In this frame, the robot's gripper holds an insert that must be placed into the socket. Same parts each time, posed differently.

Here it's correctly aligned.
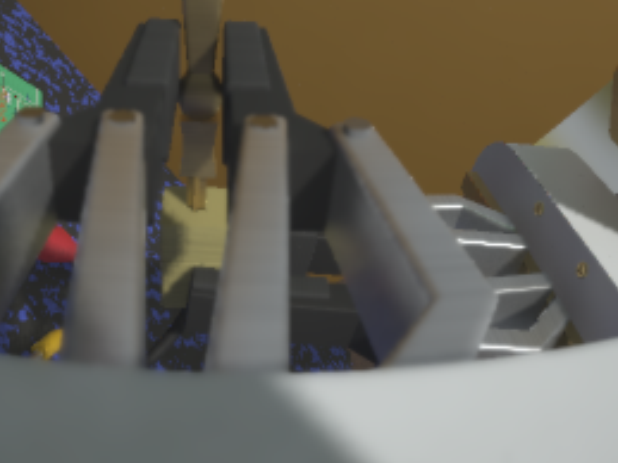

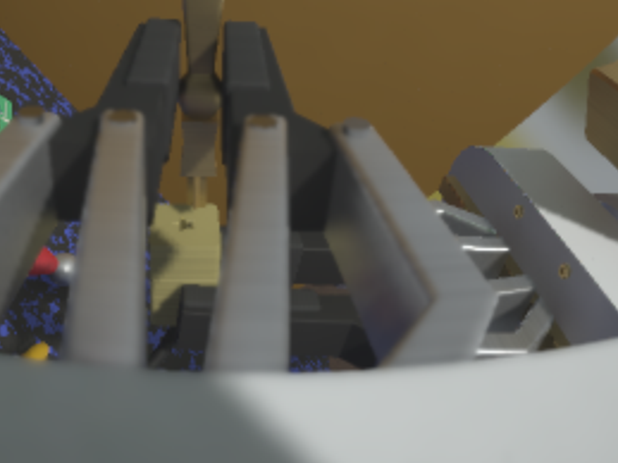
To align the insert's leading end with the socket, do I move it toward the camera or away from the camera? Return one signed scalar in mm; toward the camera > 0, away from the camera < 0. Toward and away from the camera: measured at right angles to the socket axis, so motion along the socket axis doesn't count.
3.3
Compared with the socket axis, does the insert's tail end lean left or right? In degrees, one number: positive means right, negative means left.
0
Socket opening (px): (184, 224)

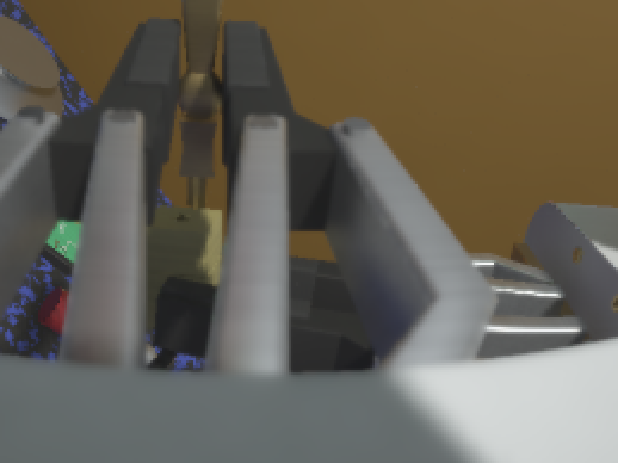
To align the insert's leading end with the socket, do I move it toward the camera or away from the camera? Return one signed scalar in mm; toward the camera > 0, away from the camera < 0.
1.6
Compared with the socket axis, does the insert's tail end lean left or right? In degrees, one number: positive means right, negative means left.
1
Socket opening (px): (181, 218)

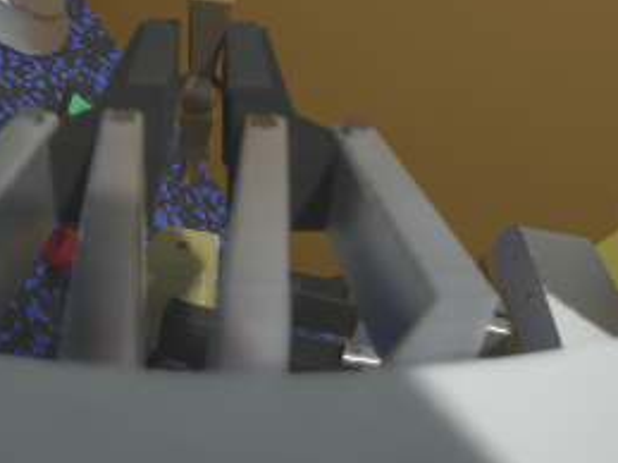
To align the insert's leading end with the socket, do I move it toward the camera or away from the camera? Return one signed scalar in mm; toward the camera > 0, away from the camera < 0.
1.2
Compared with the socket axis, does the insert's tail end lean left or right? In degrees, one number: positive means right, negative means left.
3
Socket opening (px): (183, 245)
